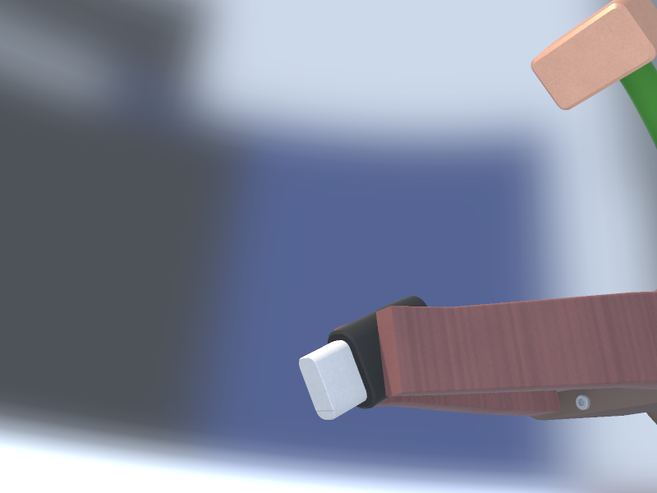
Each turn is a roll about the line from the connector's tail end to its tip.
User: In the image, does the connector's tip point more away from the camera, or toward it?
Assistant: toward
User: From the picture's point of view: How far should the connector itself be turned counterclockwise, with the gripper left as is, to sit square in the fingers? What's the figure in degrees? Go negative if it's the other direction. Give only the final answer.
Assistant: +7.1
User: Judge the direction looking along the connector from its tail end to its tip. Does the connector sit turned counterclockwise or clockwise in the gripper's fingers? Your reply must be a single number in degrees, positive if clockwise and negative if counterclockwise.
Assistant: -7.1
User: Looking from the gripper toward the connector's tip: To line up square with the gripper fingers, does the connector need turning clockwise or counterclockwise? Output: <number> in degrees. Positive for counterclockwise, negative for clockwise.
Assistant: -7.1
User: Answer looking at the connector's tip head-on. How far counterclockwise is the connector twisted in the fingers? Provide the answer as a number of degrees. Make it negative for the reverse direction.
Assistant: -7.1
